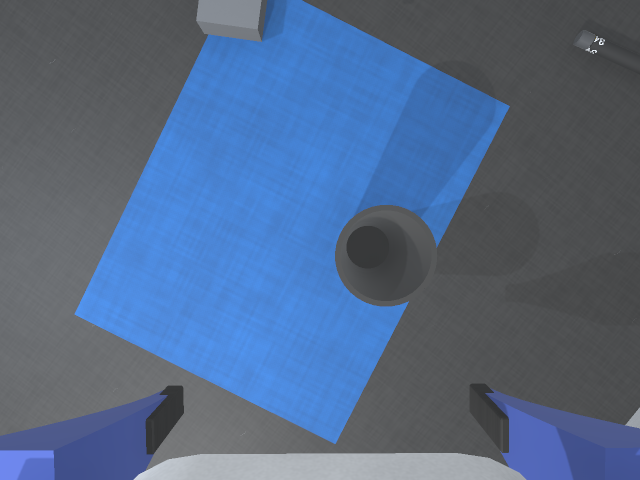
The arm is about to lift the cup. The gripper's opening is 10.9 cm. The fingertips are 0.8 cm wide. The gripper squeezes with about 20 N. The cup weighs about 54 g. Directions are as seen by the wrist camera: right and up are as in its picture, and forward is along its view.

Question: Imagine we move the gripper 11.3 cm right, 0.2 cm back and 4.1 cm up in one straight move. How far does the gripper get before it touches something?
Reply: All the way

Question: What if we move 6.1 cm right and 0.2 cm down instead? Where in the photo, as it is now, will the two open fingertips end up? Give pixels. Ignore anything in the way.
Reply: (342, 403) and (628, 402)
